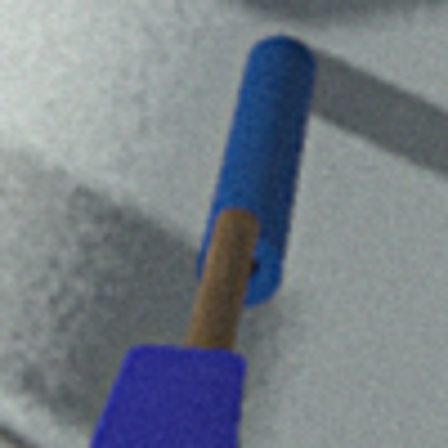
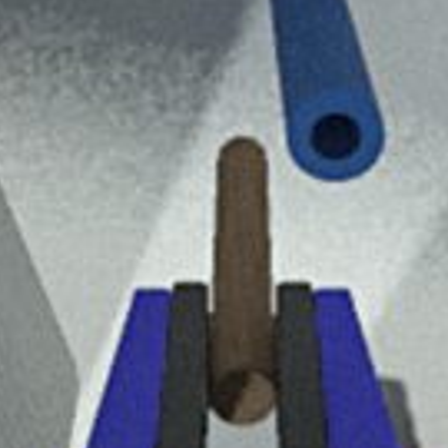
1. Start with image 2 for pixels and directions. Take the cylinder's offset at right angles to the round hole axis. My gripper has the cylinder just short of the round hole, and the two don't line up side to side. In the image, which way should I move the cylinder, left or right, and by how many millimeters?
Right, 8.3 mm

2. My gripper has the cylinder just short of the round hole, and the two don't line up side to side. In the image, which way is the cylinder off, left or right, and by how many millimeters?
Left, 8.3 mm

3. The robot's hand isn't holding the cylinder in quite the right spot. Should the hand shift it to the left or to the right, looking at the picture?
It should shift it to the right.
